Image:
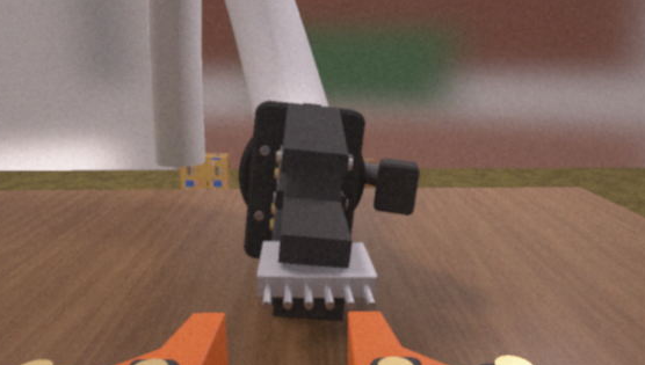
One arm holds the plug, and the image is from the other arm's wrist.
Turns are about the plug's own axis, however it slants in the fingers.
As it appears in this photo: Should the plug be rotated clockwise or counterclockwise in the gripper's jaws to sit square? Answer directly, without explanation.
clockwise
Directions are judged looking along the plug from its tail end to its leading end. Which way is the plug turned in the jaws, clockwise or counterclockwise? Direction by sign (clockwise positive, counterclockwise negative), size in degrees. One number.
4.4
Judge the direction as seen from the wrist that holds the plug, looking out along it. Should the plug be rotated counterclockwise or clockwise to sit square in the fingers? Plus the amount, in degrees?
counterclockwise, 4.4°
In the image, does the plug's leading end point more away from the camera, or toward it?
toward
